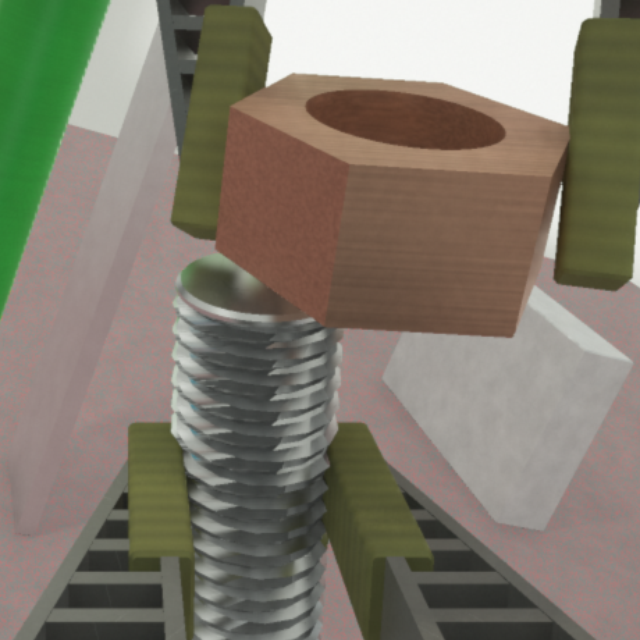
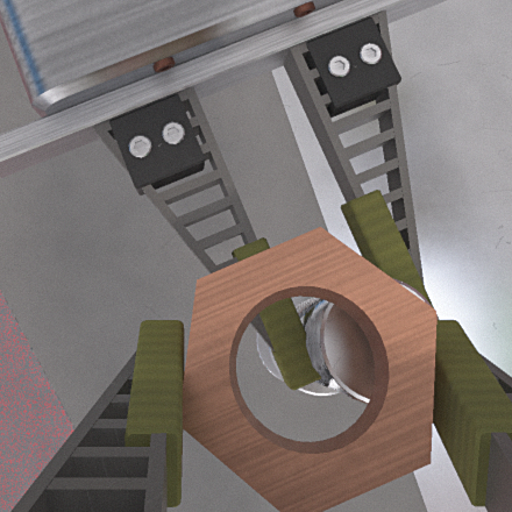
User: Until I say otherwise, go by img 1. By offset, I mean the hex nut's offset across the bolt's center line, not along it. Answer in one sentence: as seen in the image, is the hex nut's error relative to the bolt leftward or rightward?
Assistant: Its error is rightward.
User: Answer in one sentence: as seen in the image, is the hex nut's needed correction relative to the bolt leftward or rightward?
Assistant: Its needed correction is leftward.
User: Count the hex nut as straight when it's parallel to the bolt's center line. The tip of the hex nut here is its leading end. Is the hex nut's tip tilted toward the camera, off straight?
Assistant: No.
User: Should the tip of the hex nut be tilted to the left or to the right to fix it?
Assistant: The tip should be tilted to the right.
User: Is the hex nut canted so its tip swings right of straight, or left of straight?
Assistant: Left
